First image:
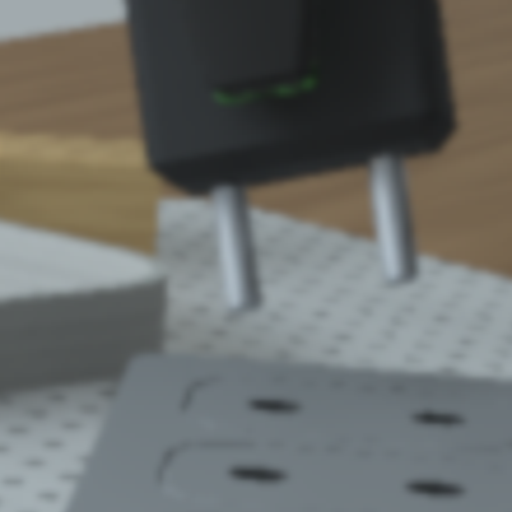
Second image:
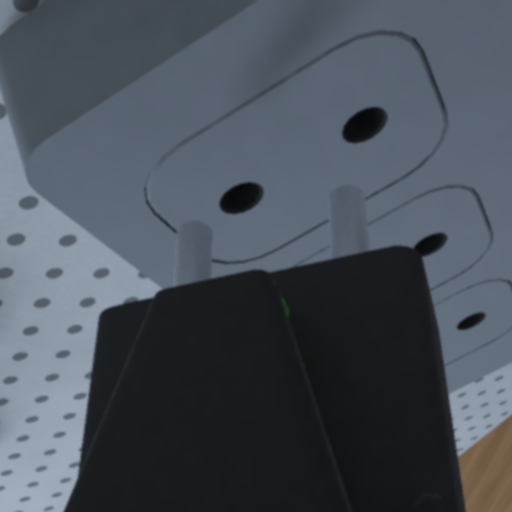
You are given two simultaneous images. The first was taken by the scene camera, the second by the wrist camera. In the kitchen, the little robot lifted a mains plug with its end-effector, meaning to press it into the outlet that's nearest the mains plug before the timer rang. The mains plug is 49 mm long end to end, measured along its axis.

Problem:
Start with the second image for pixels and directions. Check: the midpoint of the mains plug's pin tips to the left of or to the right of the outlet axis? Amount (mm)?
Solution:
left, 6.4 mm

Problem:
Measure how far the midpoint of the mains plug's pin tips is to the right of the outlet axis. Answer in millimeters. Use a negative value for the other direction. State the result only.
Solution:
-6.4

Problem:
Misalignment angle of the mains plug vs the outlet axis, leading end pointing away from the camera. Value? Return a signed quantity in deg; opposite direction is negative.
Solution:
15

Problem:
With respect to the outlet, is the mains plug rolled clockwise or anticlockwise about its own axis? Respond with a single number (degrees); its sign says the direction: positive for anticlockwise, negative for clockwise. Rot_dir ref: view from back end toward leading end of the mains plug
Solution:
-9

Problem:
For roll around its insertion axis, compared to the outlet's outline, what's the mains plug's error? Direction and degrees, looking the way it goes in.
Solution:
Clockwise 9°

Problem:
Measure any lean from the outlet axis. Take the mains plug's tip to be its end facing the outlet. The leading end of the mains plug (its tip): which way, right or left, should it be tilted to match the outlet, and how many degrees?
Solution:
Left, 15°

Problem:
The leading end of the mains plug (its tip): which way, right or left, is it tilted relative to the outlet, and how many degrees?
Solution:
Right, 15°

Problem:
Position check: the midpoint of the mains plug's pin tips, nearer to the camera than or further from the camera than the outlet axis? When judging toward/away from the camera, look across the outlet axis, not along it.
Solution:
nearer

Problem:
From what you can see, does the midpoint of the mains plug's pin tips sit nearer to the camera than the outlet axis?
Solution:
yes
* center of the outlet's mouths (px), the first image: (356, 412)
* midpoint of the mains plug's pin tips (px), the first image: (323, 297)
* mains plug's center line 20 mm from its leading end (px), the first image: (300, 129)
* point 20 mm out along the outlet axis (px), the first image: (371, 240)
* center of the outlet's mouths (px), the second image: (302, 162)
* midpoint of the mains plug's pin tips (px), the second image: (269, 213)
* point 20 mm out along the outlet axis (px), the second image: (357, 282)
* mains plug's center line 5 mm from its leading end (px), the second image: (269, 243)
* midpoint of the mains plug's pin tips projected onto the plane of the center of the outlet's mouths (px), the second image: (238, 144)
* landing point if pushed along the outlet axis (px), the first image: (315, 392)
